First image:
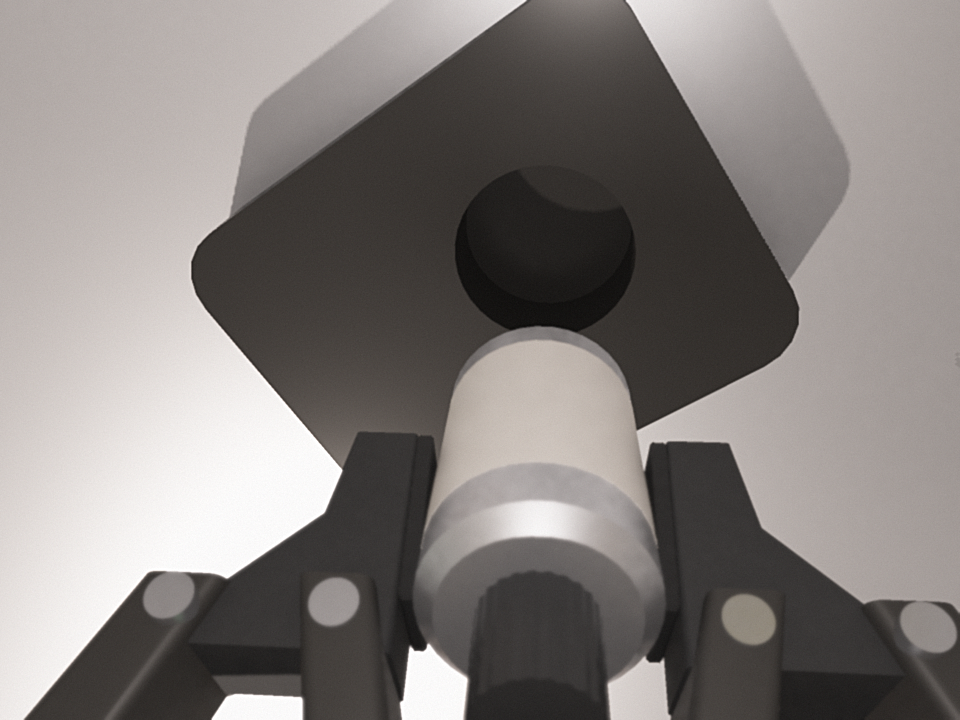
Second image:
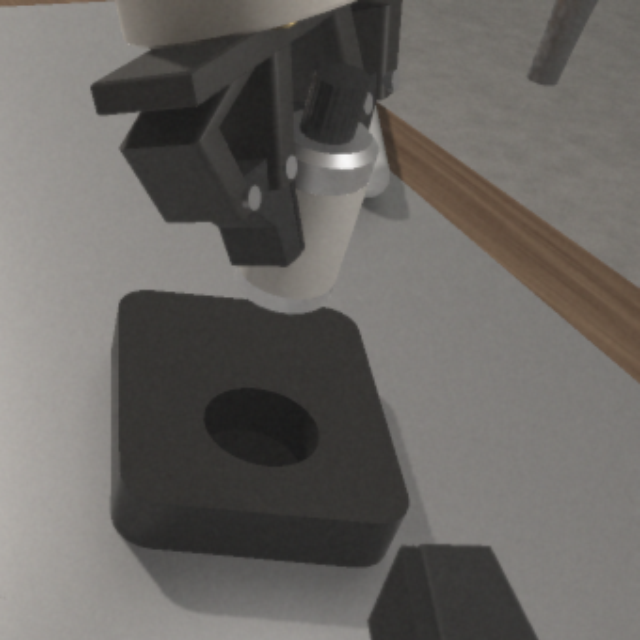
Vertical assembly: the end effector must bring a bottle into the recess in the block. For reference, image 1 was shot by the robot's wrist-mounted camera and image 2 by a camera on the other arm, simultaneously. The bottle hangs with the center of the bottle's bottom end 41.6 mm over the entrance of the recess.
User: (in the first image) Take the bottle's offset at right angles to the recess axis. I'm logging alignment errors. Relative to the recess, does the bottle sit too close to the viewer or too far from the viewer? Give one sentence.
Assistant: It sits too far from the viewer.
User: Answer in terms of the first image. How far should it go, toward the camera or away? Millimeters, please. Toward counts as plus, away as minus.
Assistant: +4.8 mm
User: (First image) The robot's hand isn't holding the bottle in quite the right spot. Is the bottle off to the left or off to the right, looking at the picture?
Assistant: It's off to the right.
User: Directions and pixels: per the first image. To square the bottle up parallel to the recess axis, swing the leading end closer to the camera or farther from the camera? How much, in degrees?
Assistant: 1° closer
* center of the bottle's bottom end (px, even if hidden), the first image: (540,400)
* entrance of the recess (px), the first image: (544,255)
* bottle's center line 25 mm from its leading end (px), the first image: (539,514)
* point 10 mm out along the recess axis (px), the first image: (541,276)
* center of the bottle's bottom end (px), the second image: (280,290)
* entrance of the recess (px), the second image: (261,425)
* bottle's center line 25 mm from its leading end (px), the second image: (307,197)
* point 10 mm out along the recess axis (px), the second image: (270,397)
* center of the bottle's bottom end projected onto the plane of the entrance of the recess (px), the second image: (242,420)
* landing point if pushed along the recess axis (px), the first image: (552,282)
